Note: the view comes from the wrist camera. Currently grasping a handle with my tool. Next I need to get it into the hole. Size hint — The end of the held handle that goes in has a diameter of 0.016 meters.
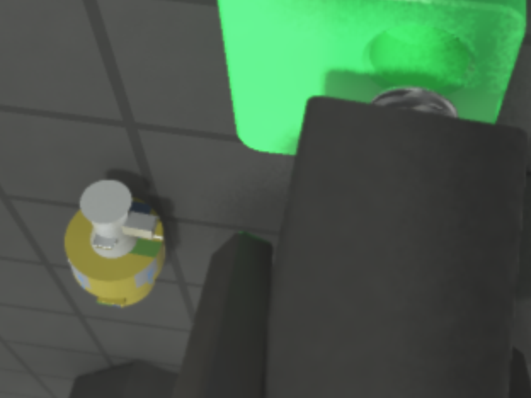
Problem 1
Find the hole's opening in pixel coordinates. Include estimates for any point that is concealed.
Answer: x=418, y=63

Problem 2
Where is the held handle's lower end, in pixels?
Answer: x=413, y=110

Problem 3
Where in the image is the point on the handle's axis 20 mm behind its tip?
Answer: x=399, y=212

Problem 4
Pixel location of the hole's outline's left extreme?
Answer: x=368, y=59

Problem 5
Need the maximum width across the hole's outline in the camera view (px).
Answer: 100

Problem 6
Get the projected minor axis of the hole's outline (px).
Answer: 64

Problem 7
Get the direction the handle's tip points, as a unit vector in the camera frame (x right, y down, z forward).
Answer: [0.16, -0.82, 0.55]

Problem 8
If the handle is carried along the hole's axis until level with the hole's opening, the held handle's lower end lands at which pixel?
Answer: x=415, y=92

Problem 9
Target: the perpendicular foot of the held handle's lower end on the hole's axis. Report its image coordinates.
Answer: x=416, y=82

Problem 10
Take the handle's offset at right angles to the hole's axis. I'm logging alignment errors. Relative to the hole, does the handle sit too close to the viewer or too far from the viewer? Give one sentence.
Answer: It sits too far from the viewer.

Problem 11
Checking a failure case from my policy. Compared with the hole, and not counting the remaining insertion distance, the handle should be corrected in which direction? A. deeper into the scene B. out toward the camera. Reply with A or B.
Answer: B

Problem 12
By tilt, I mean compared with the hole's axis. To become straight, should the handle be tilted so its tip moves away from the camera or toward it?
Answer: It should be tilted so its tip moves away from the camera.

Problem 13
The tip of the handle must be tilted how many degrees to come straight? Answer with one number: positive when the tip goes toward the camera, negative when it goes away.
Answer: -2°

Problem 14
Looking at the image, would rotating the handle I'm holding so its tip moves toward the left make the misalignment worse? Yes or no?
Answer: No

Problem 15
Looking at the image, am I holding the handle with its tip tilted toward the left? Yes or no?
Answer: No
